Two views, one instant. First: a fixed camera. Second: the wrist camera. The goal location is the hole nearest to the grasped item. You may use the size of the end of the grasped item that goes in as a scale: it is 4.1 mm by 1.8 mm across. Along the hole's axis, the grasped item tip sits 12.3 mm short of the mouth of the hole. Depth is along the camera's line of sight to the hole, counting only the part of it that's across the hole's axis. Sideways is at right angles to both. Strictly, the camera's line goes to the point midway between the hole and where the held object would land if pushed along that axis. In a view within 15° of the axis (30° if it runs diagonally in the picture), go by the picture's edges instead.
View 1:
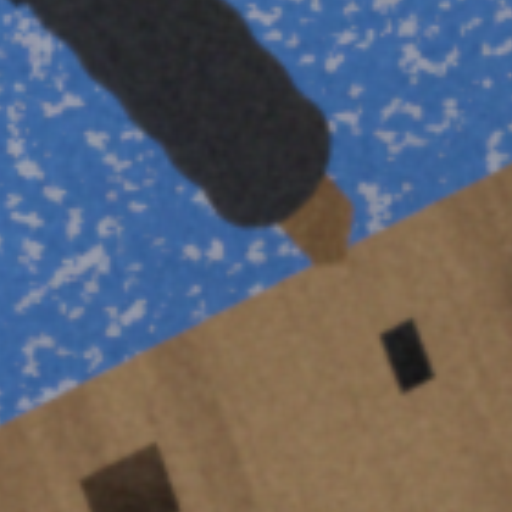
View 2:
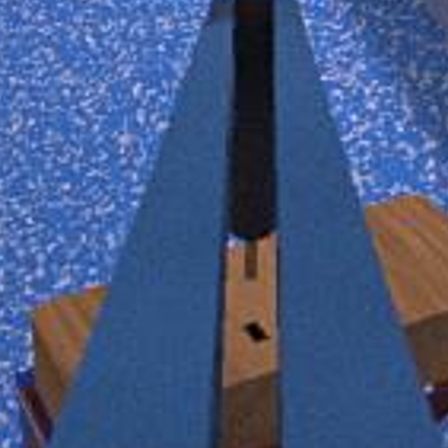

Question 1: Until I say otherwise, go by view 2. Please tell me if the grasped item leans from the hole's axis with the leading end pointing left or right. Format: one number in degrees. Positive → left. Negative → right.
+1
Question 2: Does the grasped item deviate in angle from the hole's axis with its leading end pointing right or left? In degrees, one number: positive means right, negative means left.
-1
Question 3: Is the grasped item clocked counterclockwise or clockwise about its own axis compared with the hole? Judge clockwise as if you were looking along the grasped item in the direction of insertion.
clockwise
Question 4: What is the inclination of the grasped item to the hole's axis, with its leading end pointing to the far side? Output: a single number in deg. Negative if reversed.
+3
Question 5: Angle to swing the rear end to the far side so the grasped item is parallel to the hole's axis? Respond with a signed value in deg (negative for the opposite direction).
+3
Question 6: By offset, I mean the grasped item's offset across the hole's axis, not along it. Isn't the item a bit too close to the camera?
Yes
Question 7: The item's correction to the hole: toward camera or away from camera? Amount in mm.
Away from camera, 2.0 mm.
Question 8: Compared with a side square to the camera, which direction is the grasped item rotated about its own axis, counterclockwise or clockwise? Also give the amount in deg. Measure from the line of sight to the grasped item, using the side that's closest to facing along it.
Can't tell exactly from this view: somewhere between 25° clockwise and 20° counterclockwise. I'd look again from closer, or from another side.
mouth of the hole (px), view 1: (407, 355)
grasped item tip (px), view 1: (337, 238)
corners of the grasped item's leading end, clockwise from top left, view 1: (329, 212), (354, 210), (344, 264), (320, 266)
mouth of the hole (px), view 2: (255, 332)
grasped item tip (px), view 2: (250, 272)
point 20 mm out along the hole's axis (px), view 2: (255, 221)
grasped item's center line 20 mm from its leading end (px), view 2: (252, 160)
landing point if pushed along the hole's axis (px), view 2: (251, 340)
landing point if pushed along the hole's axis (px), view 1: (421, 326)
